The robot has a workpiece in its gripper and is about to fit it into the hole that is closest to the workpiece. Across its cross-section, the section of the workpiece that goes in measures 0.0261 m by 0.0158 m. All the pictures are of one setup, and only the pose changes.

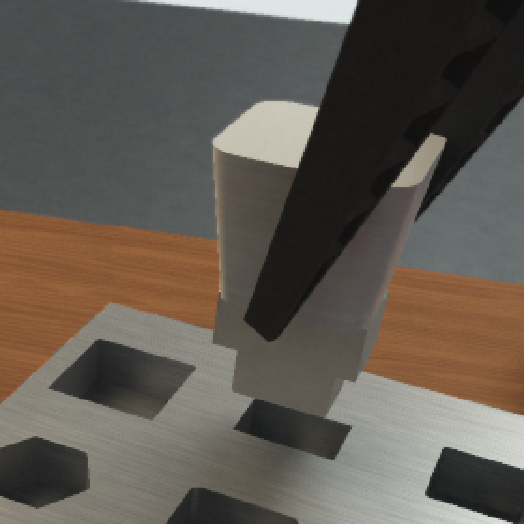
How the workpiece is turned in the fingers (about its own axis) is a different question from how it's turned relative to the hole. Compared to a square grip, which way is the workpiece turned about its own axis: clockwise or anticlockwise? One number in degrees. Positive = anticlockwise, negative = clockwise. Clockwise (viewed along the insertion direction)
14.7
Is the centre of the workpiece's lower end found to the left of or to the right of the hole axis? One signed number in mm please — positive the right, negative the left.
-3.4
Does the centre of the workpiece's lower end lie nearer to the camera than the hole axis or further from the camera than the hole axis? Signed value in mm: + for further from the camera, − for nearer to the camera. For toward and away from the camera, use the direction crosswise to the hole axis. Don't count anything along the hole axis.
0.9
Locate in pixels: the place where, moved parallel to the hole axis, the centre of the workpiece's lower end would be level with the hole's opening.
[281, 423]
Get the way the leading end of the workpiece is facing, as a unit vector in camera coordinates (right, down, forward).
[-0.06, 0.78, 0.62]

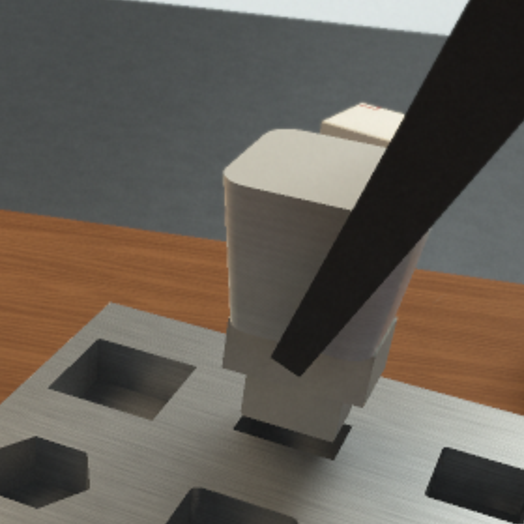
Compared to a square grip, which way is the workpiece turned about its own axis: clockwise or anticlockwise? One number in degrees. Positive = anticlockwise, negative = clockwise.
0.0
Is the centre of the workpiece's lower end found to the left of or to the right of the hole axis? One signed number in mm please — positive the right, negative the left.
0.0
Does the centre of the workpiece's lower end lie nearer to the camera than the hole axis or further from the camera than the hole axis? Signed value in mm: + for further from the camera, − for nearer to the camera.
0.0
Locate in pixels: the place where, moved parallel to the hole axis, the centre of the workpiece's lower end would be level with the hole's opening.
[292, 427]
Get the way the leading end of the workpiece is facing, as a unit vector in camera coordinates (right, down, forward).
[-0.06, 0.78, 0.62]

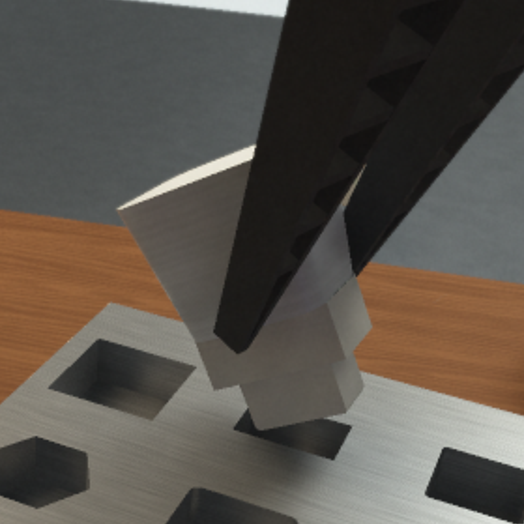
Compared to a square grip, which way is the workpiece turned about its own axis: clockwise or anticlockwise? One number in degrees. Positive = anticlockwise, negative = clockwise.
15.8
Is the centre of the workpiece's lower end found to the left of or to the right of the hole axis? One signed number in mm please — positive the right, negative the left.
3.9
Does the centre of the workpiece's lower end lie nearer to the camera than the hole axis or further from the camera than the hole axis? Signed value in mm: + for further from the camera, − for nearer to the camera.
-2.6
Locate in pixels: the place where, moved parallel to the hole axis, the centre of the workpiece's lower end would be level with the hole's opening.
[306, 435]
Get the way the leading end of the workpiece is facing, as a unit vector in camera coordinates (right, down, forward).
[0.38, 0.87, 0.31]

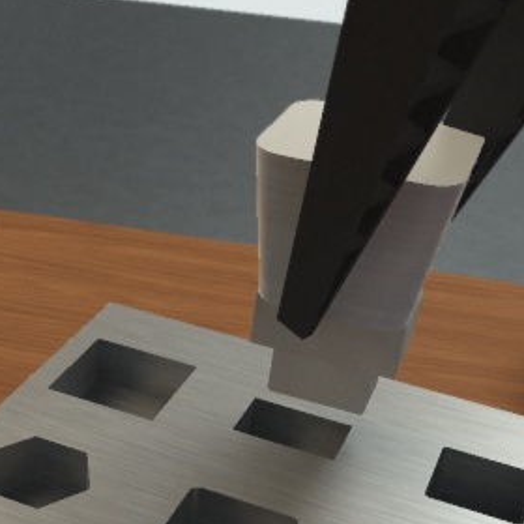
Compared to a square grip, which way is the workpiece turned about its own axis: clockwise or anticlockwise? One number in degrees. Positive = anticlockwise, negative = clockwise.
19.6
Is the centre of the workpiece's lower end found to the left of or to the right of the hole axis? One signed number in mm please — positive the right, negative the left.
5.6
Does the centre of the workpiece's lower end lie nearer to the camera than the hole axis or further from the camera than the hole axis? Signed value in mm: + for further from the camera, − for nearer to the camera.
5.0
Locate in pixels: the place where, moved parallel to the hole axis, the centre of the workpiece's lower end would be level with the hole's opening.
[315, 421]
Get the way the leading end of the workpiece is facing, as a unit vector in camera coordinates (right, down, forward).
[-0.06, 0.78, 0.62]
